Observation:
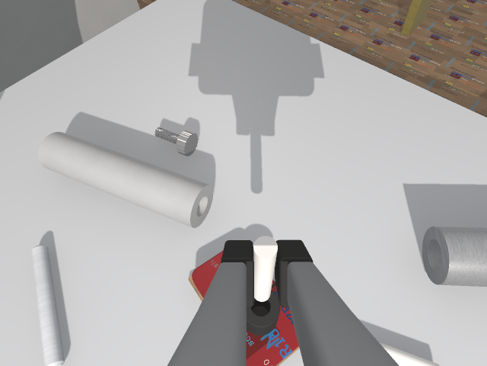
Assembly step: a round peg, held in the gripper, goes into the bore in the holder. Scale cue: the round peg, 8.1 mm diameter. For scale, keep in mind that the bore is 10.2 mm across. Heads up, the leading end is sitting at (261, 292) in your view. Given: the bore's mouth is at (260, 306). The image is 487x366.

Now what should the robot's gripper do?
It's lined up and straight, so slide it straight in.
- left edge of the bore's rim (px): (250, 306)
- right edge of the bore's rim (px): (270, 306)
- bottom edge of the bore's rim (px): (261, 316)
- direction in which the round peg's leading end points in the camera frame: [0.02, 0.57, 0.82]
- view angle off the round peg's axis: 16.4°

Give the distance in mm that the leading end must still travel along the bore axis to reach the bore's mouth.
Unclear from nearly end-on: roughly 9 to 28 mm. A look from the side would settle it.
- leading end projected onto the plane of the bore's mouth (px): (260, 304)
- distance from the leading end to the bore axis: 0.7 mm
